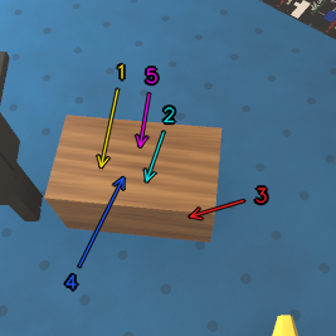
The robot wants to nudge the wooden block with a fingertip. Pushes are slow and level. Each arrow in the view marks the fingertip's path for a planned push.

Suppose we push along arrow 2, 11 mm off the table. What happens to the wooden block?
It slides along with almost no turn.
